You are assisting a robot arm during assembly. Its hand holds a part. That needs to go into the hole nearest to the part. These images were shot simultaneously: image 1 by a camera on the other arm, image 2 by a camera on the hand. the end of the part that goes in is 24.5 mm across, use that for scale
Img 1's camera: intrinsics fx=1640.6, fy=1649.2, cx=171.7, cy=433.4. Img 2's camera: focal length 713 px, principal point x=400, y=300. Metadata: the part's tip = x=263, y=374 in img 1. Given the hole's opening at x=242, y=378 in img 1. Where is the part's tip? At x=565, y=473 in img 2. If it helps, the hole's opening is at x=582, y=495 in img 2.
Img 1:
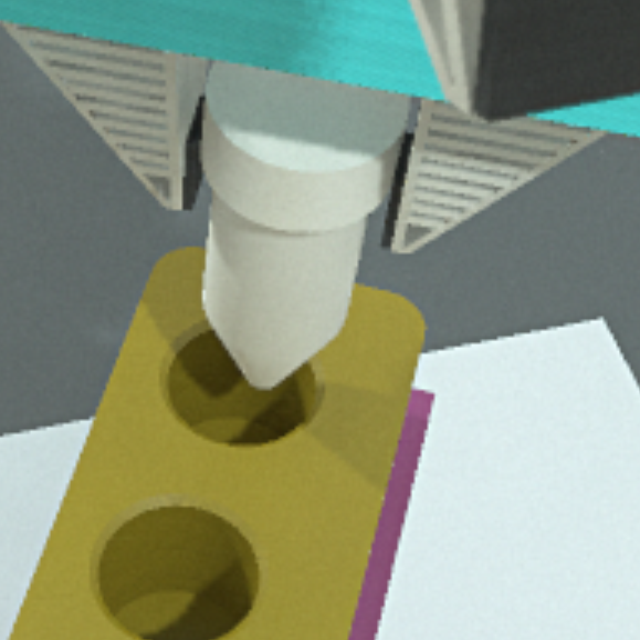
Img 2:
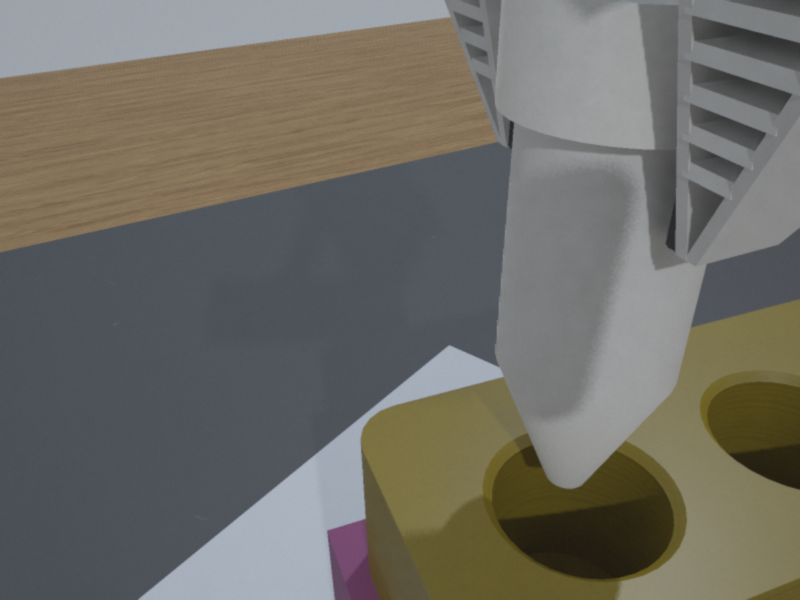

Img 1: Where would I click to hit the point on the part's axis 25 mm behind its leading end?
x=277, y=287
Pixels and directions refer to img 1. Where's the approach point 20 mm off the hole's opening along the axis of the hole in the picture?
x=250, y=307
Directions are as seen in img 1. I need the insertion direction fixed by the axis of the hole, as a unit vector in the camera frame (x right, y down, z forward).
[-0.03, 0.57, 0.82]
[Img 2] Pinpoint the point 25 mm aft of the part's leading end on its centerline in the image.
x=587, y=338
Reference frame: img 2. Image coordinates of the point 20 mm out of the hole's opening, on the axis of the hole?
x=599, y=393
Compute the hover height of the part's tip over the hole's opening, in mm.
1.5
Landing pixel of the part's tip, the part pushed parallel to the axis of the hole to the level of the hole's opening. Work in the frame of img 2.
x=564, y=480
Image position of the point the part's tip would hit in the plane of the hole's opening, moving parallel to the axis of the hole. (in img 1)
x=262, y=379
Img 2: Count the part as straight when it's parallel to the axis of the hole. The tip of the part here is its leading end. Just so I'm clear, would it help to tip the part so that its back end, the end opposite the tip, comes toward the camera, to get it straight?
Yes
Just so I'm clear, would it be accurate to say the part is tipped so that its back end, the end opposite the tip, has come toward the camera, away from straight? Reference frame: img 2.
No
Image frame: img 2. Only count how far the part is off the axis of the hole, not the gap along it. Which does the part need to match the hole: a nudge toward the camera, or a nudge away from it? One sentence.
It needs a nudge toward the camera.
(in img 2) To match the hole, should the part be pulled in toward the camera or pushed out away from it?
Pulled in
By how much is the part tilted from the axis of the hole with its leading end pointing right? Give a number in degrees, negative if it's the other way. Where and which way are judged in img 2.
0
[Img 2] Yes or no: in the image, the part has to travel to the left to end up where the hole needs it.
No
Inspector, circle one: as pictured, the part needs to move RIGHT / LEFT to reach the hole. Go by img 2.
Right
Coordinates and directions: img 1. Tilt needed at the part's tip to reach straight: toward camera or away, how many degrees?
Toward, 2°
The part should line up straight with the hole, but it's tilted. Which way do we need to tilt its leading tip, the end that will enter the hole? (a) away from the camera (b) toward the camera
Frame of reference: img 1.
b
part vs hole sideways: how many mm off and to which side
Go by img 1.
3.6 mm, right
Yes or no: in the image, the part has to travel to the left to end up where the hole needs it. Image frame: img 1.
Yes
